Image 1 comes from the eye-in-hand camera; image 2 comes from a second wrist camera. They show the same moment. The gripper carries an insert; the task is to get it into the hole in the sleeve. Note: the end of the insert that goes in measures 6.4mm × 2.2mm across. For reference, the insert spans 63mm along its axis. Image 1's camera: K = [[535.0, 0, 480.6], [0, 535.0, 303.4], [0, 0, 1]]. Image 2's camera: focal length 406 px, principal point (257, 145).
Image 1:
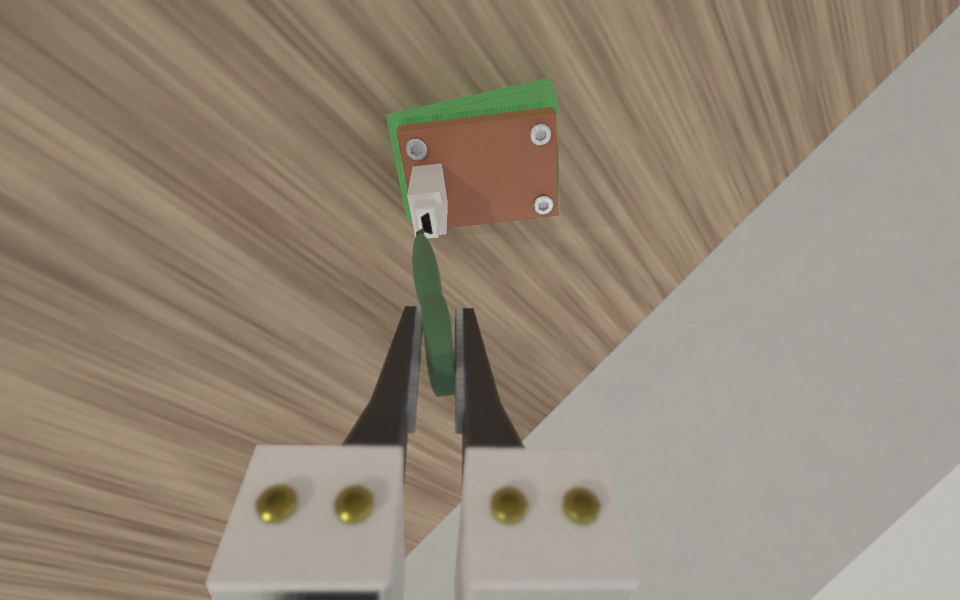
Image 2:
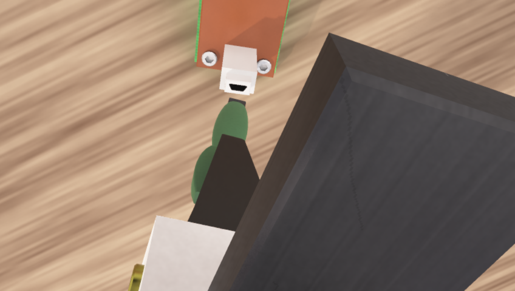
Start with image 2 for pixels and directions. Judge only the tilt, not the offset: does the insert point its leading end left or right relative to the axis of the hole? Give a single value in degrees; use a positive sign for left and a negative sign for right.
-3.9
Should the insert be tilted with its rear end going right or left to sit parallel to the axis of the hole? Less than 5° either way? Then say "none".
none
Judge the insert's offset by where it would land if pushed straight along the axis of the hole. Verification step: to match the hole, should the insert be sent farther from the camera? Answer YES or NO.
NO
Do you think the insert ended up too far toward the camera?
No
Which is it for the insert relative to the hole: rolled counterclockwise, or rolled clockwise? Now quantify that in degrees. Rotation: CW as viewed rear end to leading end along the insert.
4.7° clockwise
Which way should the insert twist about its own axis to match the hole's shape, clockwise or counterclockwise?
counterclockwise
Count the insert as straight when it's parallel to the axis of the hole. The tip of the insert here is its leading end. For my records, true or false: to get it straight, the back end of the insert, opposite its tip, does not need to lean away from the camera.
False
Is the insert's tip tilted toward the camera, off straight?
No.
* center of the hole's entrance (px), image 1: (426, 224)
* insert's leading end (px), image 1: (420, 238)
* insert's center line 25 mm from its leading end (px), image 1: (427, 279)
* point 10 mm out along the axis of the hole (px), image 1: (424, 240)
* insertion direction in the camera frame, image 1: [-0.04, -0.57, 0.82]
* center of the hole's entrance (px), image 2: (237, 87)
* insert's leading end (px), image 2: (237, 101)
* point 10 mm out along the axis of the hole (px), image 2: (237, 100)
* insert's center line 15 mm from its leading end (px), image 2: (233, 118)
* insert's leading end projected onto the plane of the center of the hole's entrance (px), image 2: (237, 91)
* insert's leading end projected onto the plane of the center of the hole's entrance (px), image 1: (421, 225)
